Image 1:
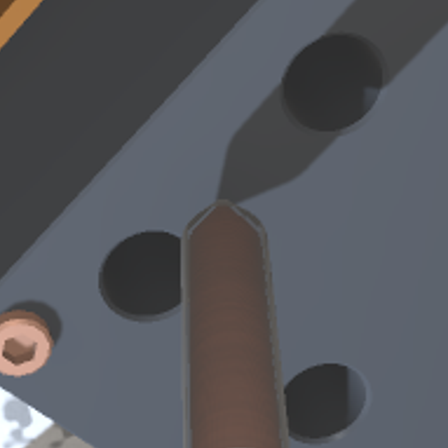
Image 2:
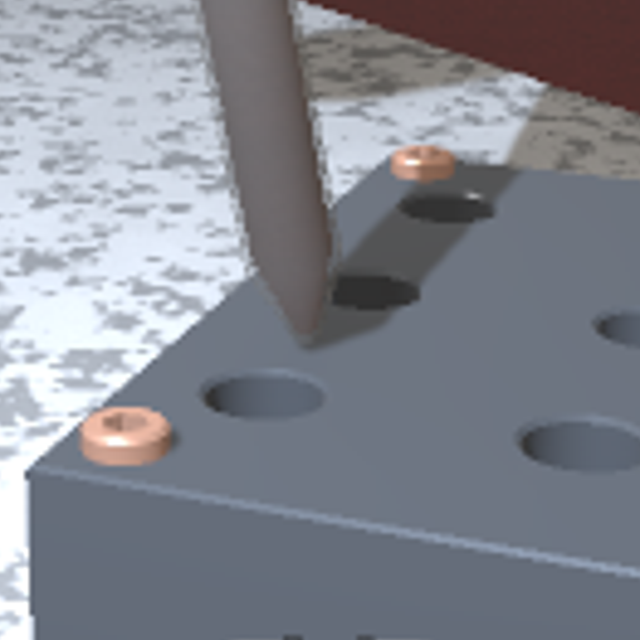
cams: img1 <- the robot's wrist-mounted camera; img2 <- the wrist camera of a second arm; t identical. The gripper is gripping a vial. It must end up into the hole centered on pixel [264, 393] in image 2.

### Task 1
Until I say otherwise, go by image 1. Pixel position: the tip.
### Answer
(222, 208)
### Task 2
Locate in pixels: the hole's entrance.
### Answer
(151, 276)
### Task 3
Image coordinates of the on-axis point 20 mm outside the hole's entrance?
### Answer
(191, 387)
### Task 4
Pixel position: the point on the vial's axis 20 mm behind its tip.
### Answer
(228, 315)
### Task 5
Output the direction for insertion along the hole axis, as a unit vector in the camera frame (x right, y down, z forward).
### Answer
[-0.19, -0.56, 0.81]
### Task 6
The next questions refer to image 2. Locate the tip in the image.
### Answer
(308, 339)
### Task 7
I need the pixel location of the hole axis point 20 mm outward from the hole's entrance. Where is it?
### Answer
(265, 149)
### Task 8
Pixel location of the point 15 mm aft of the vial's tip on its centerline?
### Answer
(276, 172)
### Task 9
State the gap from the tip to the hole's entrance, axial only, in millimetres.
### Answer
1 mm
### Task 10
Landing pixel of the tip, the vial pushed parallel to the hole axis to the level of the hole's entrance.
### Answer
(308, 349)
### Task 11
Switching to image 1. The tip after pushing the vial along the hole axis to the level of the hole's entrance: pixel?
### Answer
(220, 204)
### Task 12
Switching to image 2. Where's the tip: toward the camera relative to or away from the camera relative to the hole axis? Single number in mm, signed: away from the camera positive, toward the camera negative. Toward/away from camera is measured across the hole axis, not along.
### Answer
9
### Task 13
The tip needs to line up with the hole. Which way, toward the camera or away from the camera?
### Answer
toward
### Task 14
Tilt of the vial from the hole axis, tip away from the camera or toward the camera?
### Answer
away
